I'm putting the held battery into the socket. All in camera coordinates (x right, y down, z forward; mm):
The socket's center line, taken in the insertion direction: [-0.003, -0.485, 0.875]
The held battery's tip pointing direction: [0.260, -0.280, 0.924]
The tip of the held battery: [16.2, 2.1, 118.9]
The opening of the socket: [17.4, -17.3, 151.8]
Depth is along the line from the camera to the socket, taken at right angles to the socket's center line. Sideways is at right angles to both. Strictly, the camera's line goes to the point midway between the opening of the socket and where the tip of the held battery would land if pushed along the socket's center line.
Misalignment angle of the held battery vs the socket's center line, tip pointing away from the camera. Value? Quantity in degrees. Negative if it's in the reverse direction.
16
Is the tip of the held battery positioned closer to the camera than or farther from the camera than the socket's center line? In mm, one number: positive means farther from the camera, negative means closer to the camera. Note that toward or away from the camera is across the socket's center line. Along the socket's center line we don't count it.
0.6
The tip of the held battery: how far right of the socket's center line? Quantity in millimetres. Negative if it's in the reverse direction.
-1.5
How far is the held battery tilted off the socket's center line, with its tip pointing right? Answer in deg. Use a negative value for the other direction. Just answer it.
11
